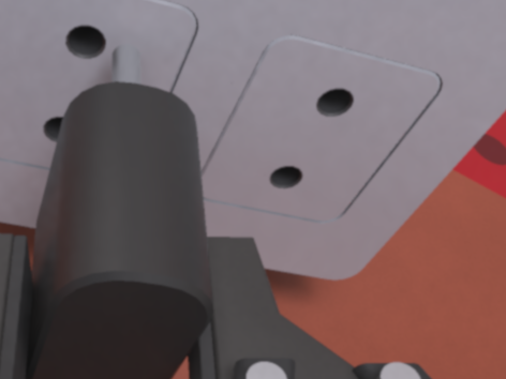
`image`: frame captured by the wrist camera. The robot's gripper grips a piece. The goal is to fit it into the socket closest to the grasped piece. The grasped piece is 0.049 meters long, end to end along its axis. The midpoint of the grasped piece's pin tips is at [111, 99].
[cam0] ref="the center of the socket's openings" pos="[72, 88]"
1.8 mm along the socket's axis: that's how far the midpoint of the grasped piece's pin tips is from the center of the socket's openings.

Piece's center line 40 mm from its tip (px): [109, 304]
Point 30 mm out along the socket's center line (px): [62, 229]
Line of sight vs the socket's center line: 39.8°
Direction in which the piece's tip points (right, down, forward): [-0.03, -0.80, 0.60]
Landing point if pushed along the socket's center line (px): [111, 92]
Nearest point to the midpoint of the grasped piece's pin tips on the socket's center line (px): [72, 96]
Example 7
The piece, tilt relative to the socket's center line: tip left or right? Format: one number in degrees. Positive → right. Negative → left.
-0.4
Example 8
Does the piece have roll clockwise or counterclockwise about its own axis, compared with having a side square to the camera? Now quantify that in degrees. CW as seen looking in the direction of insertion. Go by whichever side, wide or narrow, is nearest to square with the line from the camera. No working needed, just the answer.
Clockwise, 13.2°
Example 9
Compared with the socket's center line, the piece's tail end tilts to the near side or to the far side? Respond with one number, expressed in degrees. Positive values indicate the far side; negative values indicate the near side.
0.6
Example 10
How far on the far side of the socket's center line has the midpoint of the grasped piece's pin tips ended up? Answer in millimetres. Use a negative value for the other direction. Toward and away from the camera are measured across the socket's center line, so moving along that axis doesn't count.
0.2
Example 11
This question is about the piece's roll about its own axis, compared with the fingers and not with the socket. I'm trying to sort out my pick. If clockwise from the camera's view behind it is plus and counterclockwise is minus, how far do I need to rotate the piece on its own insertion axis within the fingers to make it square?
-13.2°
